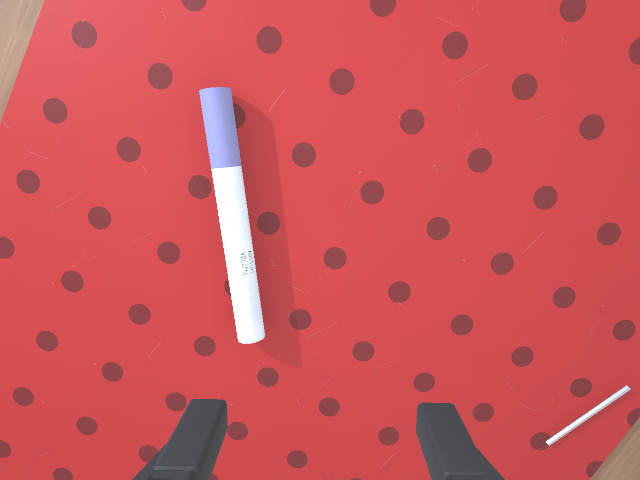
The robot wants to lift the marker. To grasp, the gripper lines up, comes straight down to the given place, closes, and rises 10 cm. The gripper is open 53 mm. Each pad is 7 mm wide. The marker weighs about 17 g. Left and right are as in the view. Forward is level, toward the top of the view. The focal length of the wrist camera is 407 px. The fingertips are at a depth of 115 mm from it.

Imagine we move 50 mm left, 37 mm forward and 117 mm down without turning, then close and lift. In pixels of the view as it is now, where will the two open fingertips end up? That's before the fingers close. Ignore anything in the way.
(183, 219) and (280, 220)

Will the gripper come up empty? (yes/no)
yes

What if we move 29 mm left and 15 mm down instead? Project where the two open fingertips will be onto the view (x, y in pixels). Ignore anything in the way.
(148, 385) and (315, 388)

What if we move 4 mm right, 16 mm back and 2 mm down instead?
(245, 459) and (425, 462)

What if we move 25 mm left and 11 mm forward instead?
(135, 378) and (326, 381)

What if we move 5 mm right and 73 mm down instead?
(275, 314) and (391, 316)

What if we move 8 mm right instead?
(256, 415) and (445, 418)

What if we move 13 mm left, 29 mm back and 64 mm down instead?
(236, 381) and (353, 383)
